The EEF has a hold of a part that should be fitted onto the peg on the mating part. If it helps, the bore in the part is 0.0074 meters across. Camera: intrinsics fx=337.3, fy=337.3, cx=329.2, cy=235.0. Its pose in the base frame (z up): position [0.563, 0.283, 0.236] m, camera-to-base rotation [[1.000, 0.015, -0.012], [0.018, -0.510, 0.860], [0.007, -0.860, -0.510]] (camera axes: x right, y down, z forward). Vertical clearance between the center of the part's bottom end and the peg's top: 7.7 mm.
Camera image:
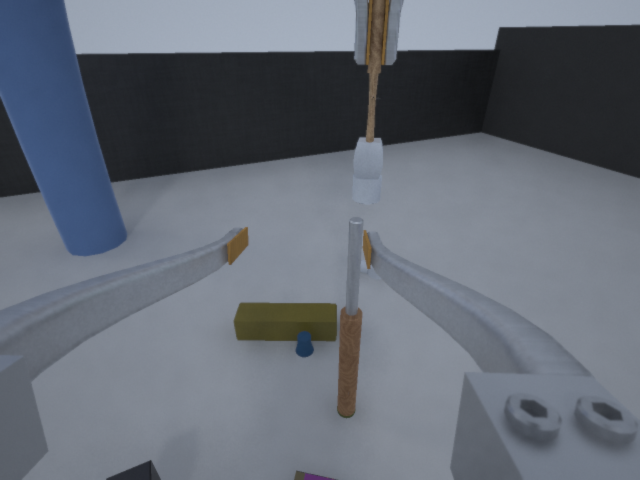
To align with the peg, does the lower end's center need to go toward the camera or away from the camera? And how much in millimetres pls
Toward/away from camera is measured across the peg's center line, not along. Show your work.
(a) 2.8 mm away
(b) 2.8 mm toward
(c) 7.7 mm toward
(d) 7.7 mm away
Lower end at [366, 199], peg at [356, 219]
Gap along the axis ≈ 7.7 mm
Pushed straight on, it lands at [365, 212]
Its miss has a component of 7.0 px away from the camera
Scale that way ≈ 0.91 px/mm
Offset = 7.0 / 0.91 = 7.7 mm
Answer: c
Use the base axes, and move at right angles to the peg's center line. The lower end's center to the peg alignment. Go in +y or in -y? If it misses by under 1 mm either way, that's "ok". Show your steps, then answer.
Move right ≈ -4.2 mm, along [1.00, -0.09, 0.00]
Move away from the camera ≈ -7.7 mm, along [0.09, 1.00, 0.00]
y: -4.2 × -0.09 + -7.7 × 1.0 = -7.3 mm
Answer: -y
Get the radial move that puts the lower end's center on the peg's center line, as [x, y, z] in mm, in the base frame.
[-4.8, -7.3, 0.0]
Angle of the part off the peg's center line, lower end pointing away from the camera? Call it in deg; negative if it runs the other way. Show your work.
If it were straight, the part would be seen about 66° from end-on
It's seen about 69° from end-on
Its tail end leans 69 - 66 = 3° away from the camera, so its lower end points toward the camera
Answer: -3
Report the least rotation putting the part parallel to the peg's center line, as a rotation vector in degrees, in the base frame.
[3, 0, 0]
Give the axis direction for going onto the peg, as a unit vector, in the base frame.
[0.00, 0.00, -1.00]
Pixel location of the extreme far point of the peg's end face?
[356, 216]
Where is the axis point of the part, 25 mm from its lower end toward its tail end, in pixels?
[369, 149]
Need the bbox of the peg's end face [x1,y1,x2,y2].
[350, 216, 362, 222]
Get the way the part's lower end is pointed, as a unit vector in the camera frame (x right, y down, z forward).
[-0.01, 0.89, 0.46]
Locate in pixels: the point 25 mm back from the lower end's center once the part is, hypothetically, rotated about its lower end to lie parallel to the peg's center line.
[369, 149]
